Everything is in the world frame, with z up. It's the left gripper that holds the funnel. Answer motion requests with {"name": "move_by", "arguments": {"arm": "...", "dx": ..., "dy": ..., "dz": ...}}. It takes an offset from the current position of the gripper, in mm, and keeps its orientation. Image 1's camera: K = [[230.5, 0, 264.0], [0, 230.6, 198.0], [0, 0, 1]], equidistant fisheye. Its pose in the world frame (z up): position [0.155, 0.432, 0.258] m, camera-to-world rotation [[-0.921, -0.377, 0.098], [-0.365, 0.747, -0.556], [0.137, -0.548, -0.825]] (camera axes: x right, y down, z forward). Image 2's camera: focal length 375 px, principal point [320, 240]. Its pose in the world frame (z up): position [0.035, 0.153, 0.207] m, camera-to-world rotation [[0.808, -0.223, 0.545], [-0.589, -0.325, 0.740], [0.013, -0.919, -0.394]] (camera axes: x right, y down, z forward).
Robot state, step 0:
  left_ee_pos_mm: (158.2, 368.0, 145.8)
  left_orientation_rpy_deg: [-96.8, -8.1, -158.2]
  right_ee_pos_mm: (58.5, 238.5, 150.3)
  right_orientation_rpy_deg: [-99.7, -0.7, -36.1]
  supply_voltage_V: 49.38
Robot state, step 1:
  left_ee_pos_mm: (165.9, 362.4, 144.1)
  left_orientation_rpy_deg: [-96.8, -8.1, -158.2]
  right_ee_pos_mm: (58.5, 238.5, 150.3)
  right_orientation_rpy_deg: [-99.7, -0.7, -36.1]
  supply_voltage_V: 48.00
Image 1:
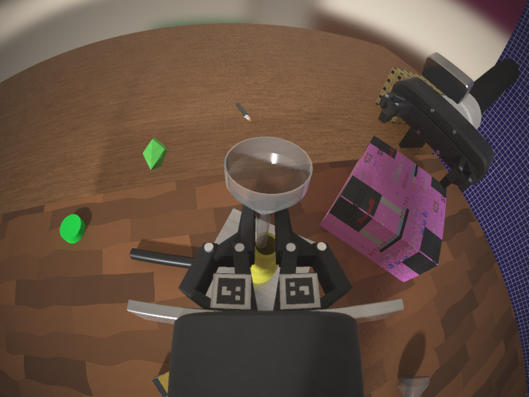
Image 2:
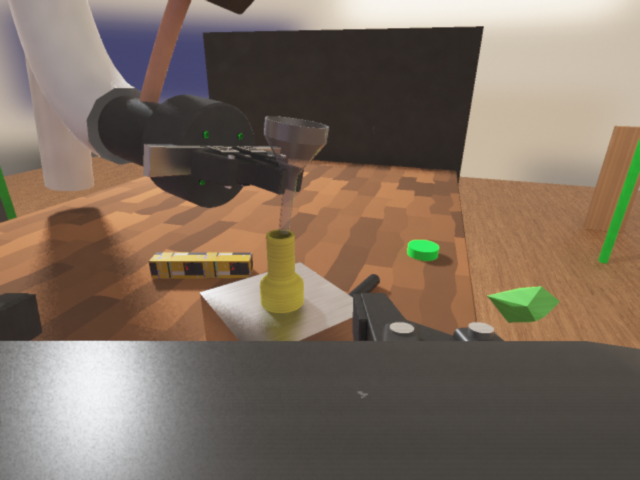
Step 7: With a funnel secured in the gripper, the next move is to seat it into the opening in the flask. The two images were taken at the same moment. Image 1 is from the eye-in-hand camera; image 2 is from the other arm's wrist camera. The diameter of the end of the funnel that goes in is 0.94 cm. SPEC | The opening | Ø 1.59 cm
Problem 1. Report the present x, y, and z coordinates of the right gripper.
(58.5, 238.5, 150.3)
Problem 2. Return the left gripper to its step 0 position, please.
{"name": "move_by", "arguments": {"arm": "left", "dx": -7.7, "dy": 5.6, "dz": 1.7}}
